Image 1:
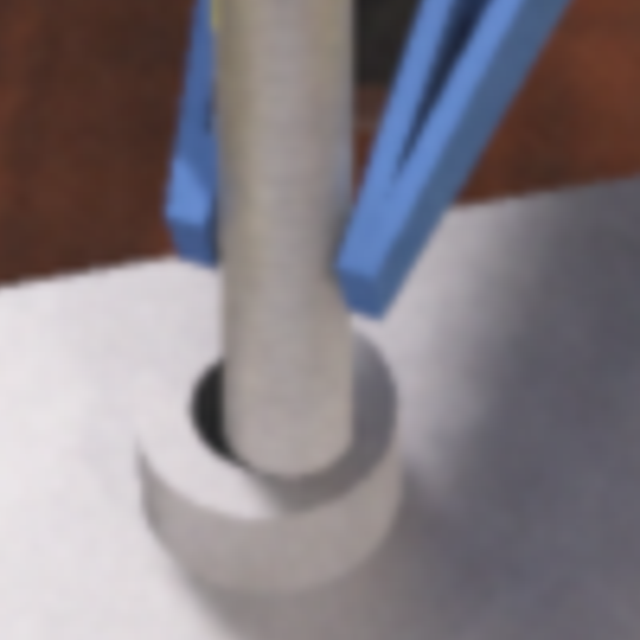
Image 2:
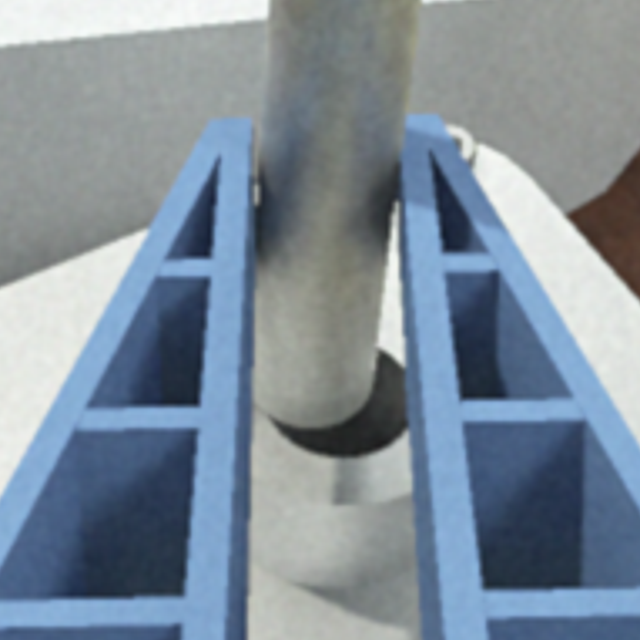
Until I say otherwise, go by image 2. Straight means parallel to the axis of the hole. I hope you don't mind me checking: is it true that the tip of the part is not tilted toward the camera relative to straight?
Yes
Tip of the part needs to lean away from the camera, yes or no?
No
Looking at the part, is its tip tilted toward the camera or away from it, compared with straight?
away
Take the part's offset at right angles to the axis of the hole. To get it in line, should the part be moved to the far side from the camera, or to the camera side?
To the camera side, 1.5 mm.
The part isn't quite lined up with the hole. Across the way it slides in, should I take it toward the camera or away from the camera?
toward
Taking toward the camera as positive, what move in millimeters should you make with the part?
1.5 mm
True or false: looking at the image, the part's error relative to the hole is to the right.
False
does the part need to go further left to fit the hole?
no
